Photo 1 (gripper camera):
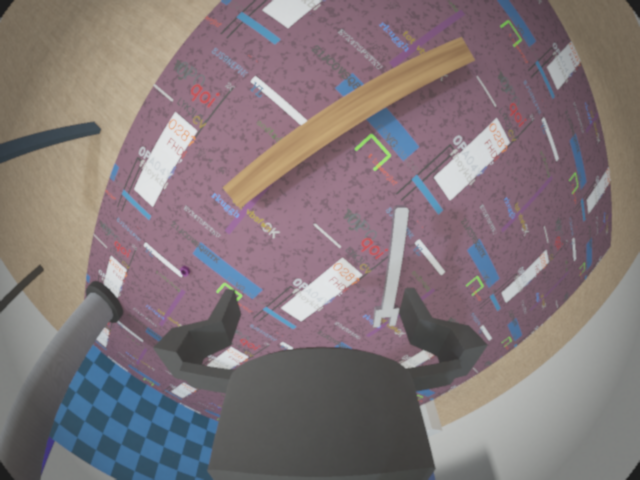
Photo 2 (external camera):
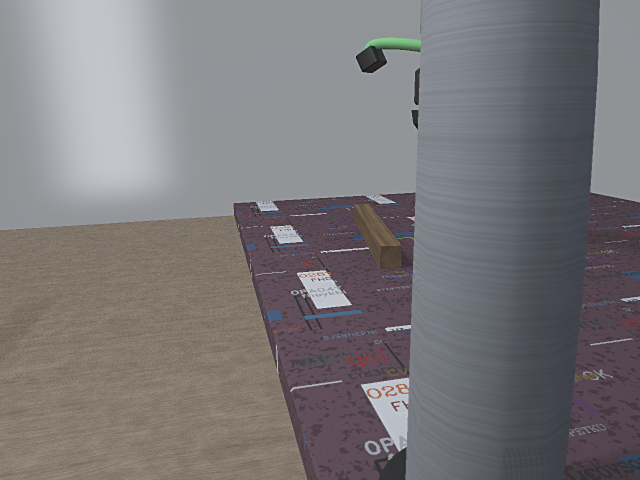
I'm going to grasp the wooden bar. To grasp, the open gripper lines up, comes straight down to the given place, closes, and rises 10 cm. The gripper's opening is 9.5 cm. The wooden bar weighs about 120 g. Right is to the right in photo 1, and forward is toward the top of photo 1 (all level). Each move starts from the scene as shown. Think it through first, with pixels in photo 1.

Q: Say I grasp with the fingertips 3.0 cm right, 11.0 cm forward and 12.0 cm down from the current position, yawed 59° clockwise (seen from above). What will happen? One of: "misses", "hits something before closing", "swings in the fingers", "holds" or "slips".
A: Open fingertips: (324, 63) and (379, 151)
Their height above the table: 1.8 cm
Way in: clear.
The fingers overlap it by 1.1 cm from their tips.
Width at the pads: 2.6 cm
Once gripped, the pads press on it head-on.
Weight: about 120 g
Center of mass: (350, 109), 0.3 cm horizontally from the middle of where it's gripped
The pads can hold that.
Answer: holds

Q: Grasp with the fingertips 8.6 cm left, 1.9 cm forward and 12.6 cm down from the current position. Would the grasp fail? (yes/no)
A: Open fingertips: (195, 204) and (280, 200)
Their height above the table: 1.2 cm
Way in: clear.
The fingers overlap it by 1.7 cm from their tips.
They only catch its edge, so the first finger pushes it aside.
Answer: yes

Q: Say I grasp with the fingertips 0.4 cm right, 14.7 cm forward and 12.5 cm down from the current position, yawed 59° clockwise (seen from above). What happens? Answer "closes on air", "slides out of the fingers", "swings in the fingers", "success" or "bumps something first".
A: Open fingertips: (295, 29) and (351, 110)
Their height above the table: 1.3 cm
Way in: a finger hits the wooden bar at (364, 104).
Answer: bumps something first

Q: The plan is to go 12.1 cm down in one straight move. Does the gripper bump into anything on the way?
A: Path of the gripper's tip: (320, 304) to (319, 220)
Height above the table: 13.8 cm to 1.7 cm
Nothing is in the way.
Answer: No

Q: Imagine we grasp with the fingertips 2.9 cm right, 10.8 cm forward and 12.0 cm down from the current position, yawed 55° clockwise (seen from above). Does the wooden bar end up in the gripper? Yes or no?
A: Open fingertips: (321, 66) and (380, 152)
Their height above the table: 1.8 cm
Way in: clear.
The fingers overlap it by 1.2 cm from their tips.
Width at the pads: 2.5 cm
Once gripped, the pads press on it head-on.
Weight: about 120 g
Center of mass: (350, 109), 0.2 cm horizontally from the middle of where it's gripped
The pads can hold that.
Answer: Yes

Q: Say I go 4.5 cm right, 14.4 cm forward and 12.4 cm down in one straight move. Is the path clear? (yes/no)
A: Path of the gripper's tip: (320, 304) to (369, 73)
Height above the table: 13.8 cm to 1.4 cm
After 17.1 cm, a finger hits the wooden bar at (419, 84).
Answer: no

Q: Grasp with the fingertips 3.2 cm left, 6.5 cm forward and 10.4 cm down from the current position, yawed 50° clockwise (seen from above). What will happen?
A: Open fingertips: (244, 118) and (317, 198)
Their height above the table: 3.4 cm
Way in: clear.
Between the pads: nothing. They close 0.4 cm short of it.
Answer: The fingers miss it, and close on air.

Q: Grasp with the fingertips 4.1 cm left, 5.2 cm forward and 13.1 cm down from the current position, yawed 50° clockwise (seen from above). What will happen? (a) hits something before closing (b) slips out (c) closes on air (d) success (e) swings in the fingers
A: Open fingertips: (244, 133) and (308, 202)
Their height above the table: 0.7 cm
Way in: clear.
The fingers overlap it by 2.3 cm from their tips.
Width at the pads: 2.7 cm
Once gripped, the pads press on it head-on.
Weight: about 120 g
Center of mass: (350, 109), 9.0 cm horizontally from the middle of where it's gripped
The pads can hold that.
Answer: d
